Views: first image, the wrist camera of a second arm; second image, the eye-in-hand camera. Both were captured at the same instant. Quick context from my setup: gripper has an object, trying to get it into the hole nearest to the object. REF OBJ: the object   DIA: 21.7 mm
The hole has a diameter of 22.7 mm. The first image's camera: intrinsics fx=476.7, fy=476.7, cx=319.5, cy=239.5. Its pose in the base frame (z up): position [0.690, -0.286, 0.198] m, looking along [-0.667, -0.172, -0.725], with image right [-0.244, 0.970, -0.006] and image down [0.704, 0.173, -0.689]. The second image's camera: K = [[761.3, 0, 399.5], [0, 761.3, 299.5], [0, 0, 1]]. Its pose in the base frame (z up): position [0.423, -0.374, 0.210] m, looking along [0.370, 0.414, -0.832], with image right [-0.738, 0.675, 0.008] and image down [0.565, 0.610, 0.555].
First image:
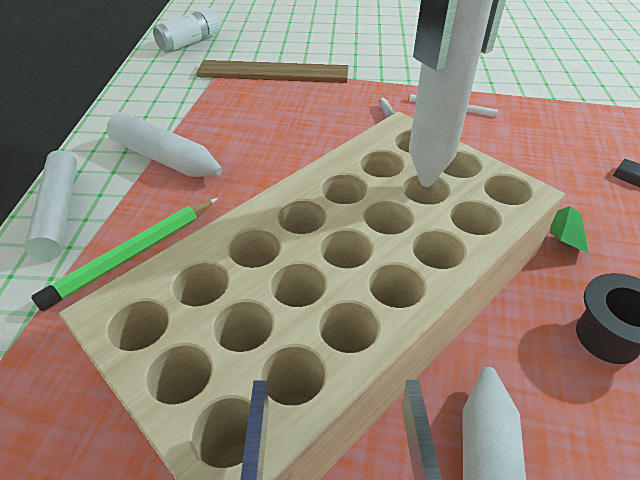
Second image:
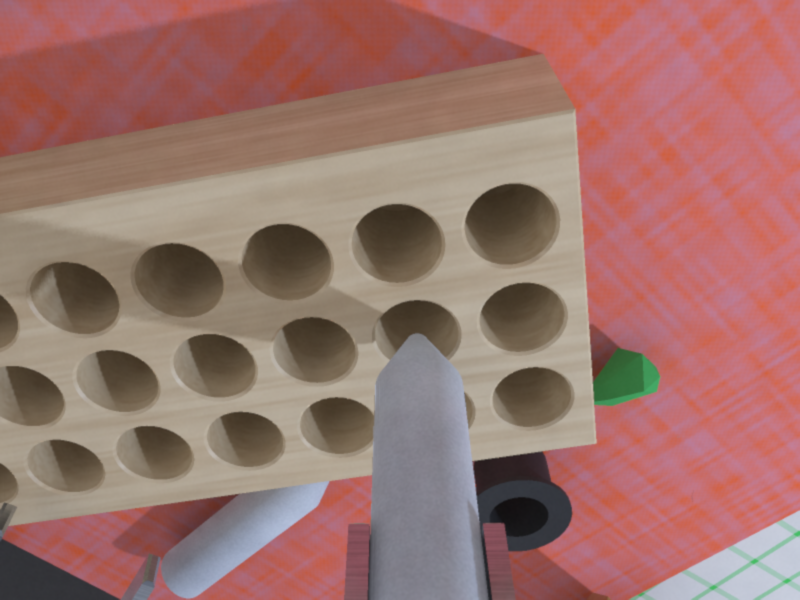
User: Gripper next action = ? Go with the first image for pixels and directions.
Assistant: It's lined up and straight, so push it straight in.
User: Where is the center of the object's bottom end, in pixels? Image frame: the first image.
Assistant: (426, 183)
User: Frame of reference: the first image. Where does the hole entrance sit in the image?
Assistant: (425, 188)
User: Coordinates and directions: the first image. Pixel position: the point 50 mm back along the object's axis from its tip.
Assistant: (444, 89)
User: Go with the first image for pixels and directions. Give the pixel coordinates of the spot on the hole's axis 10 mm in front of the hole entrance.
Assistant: (429, 172)
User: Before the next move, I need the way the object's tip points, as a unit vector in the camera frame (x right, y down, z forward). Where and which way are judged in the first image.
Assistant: [0.01, 0.69, 0.72]
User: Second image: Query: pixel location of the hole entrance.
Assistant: (416, 336)
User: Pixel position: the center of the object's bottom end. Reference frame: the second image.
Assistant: (417, 341)
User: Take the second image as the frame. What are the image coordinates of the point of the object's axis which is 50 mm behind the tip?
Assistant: (423, 482)
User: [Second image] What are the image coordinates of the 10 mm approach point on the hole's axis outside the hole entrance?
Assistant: (417, 359)
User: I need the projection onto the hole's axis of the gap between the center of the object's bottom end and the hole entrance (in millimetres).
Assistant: 3 mm
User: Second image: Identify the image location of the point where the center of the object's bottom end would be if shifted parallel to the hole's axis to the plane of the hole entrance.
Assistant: (416, 335)
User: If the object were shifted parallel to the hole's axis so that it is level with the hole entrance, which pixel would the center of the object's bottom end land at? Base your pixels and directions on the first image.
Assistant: (425, 187)
